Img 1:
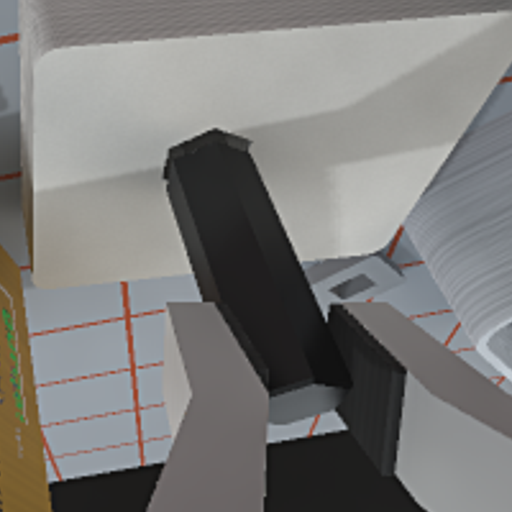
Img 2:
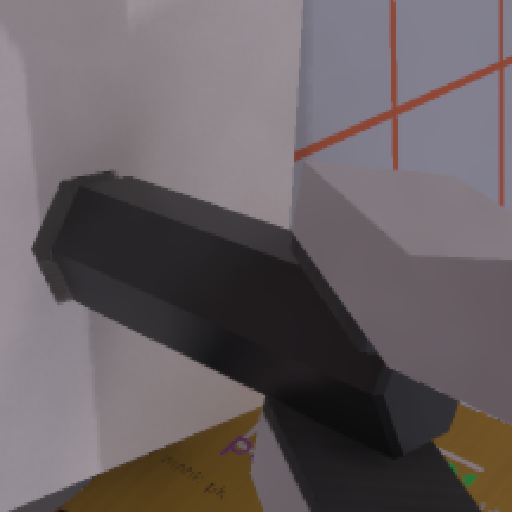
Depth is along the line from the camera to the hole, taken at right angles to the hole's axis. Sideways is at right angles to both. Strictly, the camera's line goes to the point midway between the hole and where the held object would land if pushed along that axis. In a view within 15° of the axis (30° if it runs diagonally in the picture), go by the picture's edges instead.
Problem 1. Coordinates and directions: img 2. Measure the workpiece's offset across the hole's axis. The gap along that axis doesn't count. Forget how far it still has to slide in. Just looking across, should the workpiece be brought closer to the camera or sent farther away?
closer
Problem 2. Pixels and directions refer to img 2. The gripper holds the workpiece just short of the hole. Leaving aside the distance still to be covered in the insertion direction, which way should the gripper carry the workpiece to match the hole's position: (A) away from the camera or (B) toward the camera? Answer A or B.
B
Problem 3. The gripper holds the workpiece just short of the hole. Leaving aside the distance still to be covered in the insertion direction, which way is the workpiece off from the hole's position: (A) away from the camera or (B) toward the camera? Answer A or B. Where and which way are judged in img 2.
A
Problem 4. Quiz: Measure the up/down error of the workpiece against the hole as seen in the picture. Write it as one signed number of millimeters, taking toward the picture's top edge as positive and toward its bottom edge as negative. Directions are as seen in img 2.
+0.7 mm
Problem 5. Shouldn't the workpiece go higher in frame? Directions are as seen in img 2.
No
